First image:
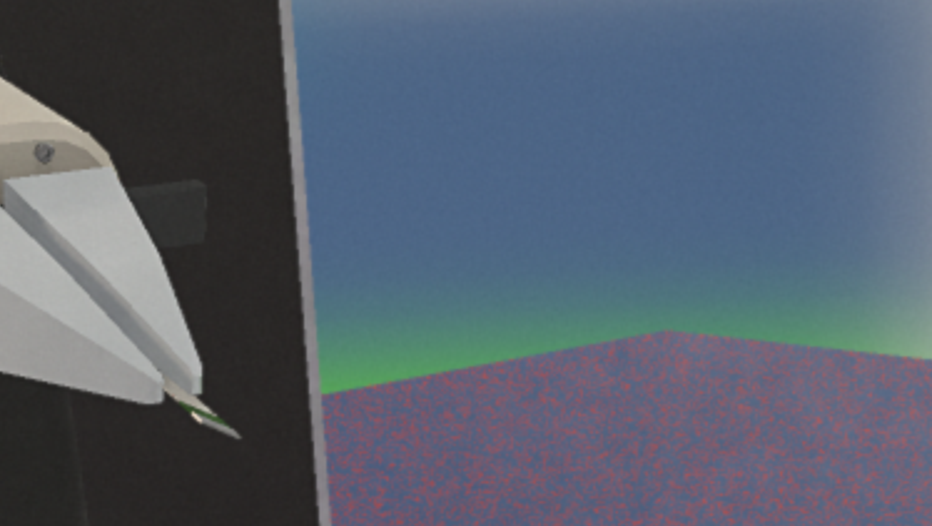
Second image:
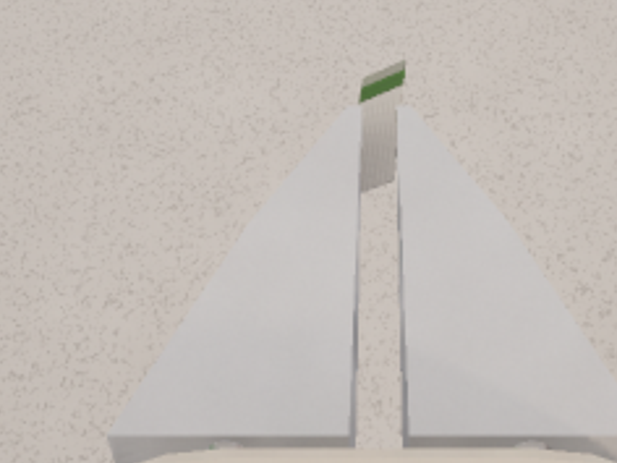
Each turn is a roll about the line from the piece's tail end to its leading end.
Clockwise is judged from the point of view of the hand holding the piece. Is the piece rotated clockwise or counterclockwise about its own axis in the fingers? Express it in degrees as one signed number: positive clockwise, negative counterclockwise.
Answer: -30

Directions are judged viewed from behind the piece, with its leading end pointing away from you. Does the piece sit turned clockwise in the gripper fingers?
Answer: No

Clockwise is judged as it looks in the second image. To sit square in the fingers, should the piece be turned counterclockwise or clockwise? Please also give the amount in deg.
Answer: Clockwise, 30 degrees

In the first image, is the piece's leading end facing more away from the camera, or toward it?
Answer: Toward

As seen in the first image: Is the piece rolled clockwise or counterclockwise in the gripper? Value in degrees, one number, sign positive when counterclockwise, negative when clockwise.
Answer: -30
